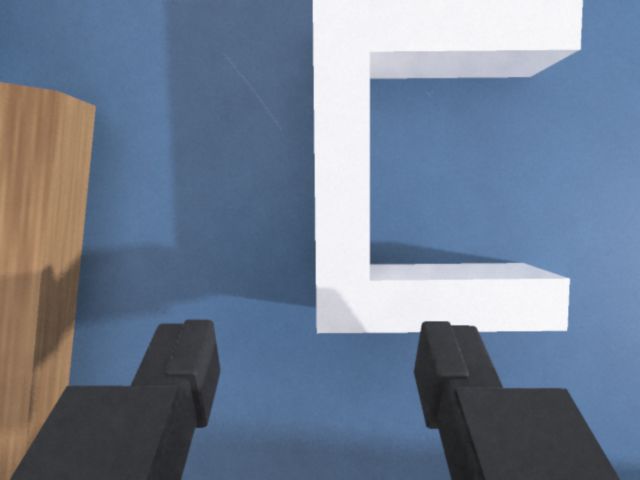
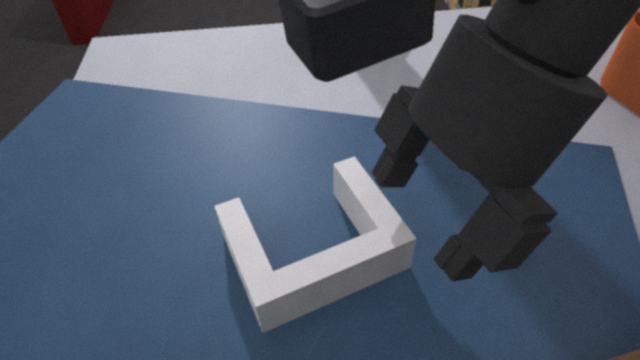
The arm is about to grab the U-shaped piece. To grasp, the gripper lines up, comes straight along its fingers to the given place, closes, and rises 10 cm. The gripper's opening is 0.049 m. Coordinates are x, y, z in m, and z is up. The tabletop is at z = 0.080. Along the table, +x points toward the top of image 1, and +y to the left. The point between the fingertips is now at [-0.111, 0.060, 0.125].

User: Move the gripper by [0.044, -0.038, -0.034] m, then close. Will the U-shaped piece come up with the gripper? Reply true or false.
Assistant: false

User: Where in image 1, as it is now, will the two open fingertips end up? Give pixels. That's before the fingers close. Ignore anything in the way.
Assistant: [359, 172] and [516, 173]

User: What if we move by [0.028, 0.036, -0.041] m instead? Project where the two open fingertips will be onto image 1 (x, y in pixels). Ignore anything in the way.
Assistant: [135, 221] and [284, 222]

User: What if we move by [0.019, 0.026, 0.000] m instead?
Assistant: [107, 272] and [310, 273]

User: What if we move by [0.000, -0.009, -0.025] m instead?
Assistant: [264, 318] and [427, 319]

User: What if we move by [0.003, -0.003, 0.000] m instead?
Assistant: [228, 332] and [428, 333]

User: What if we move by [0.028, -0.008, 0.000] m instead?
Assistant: [248, 232] and [452, 234]
